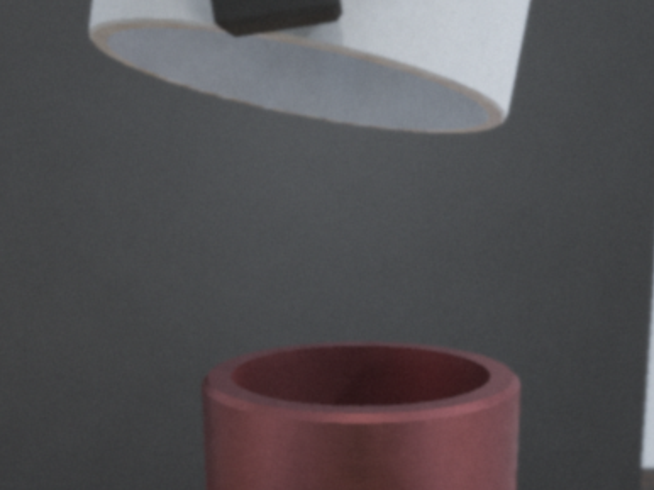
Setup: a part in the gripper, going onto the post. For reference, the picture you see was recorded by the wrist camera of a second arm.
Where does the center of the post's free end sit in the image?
(360, 371)

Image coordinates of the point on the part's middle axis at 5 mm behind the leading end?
(309, 38)

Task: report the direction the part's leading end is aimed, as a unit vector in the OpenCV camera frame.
[-0.18, 0.97, 0.15]

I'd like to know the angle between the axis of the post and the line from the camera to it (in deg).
77 degrees

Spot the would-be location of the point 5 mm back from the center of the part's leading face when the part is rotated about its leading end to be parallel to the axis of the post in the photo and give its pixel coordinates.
(300, 37)

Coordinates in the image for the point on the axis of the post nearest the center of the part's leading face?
(360, 91)

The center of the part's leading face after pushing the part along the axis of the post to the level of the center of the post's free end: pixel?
(306, 385)

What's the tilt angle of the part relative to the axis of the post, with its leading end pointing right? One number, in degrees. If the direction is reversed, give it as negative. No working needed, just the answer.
-10

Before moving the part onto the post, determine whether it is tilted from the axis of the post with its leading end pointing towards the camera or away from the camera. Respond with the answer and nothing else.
towards

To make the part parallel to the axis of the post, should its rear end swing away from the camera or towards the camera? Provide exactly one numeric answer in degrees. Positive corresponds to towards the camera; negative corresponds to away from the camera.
5

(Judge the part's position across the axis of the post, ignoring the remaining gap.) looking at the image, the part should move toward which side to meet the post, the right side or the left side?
the right side

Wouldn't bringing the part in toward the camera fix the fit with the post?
No

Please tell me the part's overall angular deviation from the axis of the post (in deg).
12 degrees
